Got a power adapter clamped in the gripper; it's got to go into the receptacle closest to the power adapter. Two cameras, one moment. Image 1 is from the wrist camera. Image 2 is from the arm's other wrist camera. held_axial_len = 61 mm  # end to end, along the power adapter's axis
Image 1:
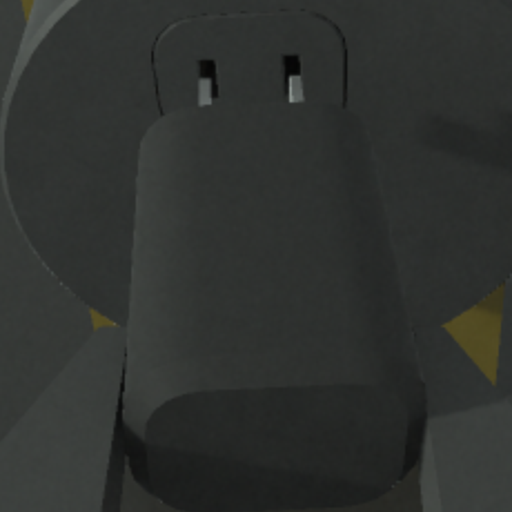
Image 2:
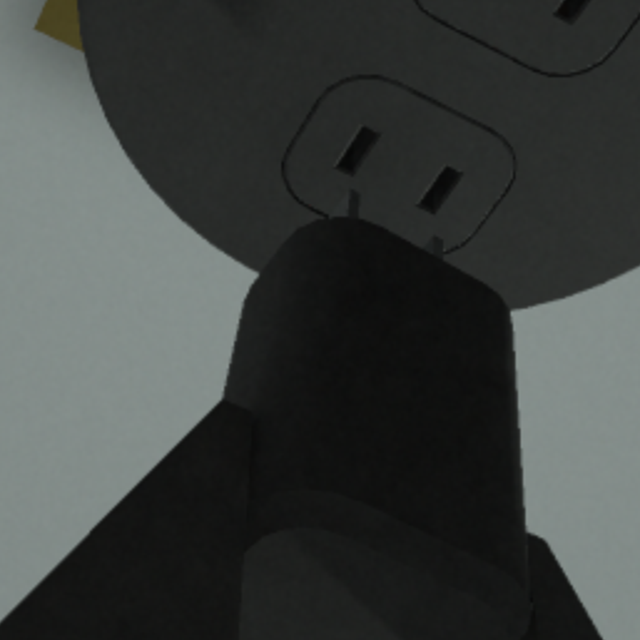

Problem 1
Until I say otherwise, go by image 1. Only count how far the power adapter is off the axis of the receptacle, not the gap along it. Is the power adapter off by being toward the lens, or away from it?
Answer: Toward the lens, 3.6 mm.

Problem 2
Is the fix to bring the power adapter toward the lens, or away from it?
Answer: Away from the lens, 3.6 mm.

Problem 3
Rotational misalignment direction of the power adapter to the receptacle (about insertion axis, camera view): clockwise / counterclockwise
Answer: clockwise

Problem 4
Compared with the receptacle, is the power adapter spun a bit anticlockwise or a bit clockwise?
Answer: clockwise

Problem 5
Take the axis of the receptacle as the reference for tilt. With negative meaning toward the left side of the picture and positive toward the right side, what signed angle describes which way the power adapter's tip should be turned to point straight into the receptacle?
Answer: +3°
